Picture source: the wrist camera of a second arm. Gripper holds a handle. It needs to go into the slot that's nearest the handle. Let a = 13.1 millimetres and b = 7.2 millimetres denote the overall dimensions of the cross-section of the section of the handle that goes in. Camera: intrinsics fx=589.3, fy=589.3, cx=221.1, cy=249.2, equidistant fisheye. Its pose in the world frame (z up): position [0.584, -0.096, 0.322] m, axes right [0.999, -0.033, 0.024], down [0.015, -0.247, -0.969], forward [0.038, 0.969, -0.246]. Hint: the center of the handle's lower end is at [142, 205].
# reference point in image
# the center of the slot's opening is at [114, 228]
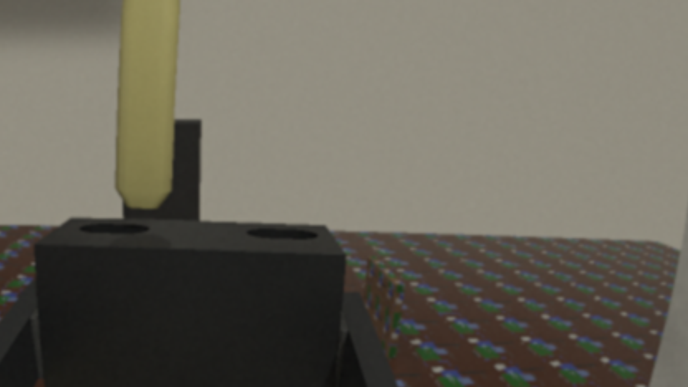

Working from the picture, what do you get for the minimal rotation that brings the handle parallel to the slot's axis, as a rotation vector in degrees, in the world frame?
[-3, -2, 0]
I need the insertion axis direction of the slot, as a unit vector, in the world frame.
[0.00, 0.00, -1.00]
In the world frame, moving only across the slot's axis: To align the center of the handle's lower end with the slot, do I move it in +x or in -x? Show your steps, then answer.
Move right ≈ -6.6 mm, along [0.99, 0.12, 0.00]
Move away from the camera ≈ 0.3 mm, along [-0.12, 0.99, 0.00]
x: -6.6 × 0.99 + 0.3 × -0.12 = -6.6 mm
=> -x
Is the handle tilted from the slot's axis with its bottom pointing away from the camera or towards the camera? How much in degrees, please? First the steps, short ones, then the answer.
If it were straight, the handle would be seen about 80° from end-on
It's seen about 76° from end-on
Its top leans 80 - 76 = 4° towards the camera, so its bottom points away from the camera
=> away, 4 degrees
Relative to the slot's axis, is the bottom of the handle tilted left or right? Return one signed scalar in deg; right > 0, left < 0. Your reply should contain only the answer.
-1
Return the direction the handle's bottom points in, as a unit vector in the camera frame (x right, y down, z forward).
[-0.06, 0.95, 0.30]
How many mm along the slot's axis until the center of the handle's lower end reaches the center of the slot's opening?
5.4 mm
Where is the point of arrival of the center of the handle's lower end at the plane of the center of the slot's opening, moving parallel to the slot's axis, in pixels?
[142, 228]
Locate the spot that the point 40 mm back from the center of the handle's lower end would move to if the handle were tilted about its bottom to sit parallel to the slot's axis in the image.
[144, 32]
